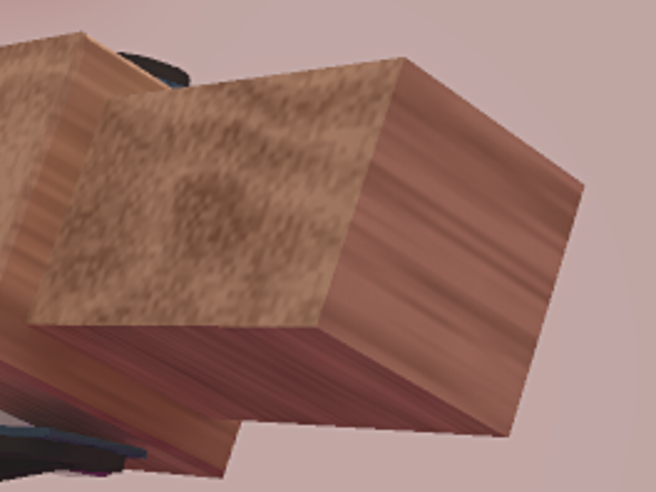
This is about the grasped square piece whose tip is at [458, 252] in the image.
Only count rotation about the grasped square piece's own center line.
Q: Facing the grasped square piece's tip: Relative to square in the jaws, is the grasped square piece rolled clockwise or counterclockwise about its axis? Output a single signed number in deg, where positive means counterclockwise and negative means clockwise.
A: -11
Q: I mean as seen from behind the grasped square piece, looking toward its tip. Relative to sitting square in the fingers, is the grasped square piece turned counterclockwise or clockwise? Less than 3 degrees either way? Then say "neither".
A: counterclockwise
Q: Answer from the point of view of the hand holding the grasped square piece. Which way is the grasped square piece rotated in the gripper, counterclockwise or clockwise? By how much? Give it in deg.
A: counterclockwise, 11 degrees
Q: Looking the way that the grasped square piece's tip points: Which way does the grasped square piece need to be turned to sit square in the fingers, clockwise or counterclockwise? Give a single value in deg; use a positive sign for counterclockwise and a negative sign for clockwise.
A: -11
